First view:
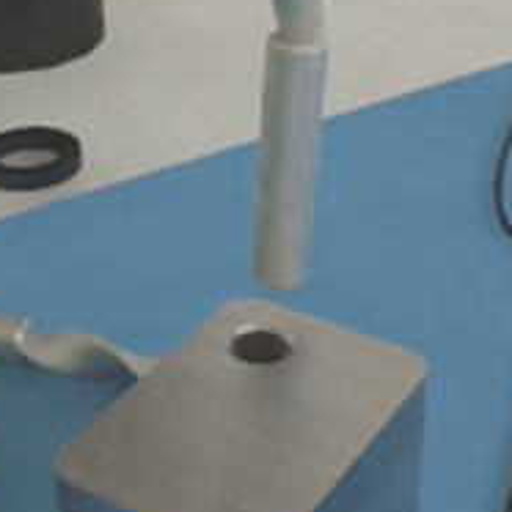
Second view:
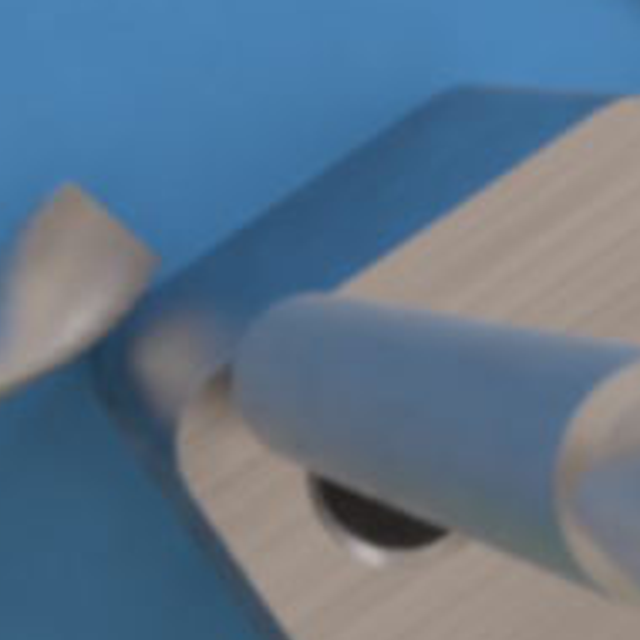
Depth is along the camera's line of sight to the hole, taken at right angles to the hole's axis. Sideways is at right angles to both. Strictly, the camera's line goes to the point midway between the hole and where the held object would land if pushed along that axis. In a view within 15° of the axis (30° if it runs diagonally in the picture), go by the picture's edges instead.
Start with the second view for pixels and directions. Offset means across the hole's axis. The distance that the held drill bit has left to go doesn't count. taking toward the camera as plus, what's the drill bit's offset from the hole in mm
+12.1 mm
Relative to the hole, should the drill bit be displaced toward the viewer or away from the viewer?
Away from the viewer
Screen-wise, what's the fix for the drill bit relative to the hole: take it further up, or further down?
Take it further down on the screen.
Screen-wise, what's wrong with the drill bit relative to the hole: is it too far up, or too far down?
It's too far up on the screen.
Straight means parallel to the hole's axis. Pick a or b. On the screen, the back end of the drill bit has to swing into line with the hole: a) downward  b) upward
a
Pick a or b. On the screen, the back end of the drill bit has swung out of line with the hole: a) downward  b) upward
b
